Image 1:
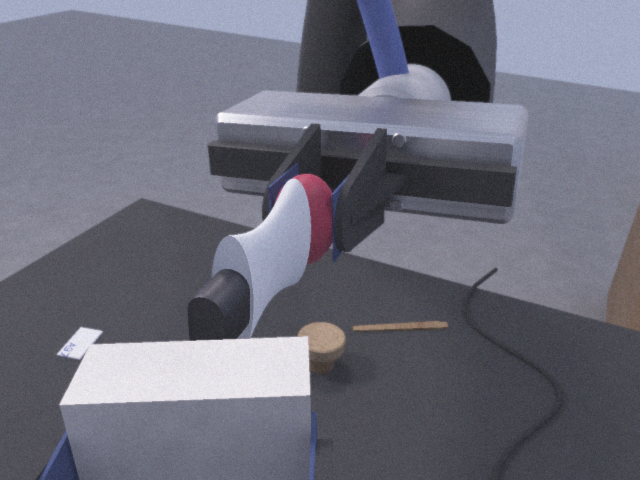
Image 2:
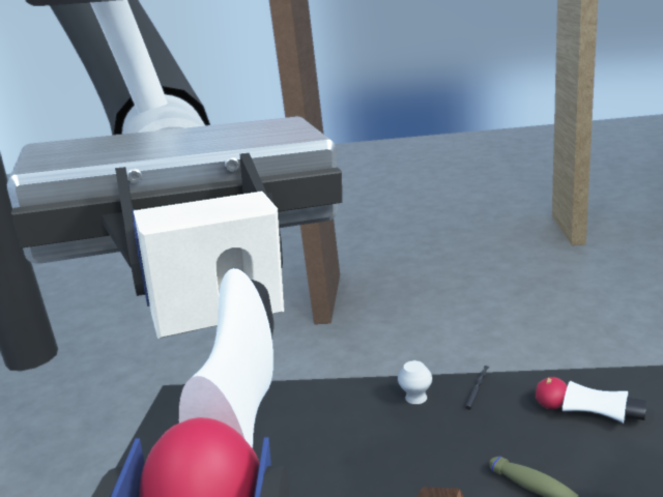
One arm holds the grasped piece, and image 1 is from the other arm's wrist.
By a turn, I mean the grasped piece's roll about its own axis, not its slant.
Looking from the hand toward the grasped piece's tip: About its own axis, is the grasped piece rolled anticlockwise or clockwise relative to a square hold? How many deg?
anticlockwise, 5°
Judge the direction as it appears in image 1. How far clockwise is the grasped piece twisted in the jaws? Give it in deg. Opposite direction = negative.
5
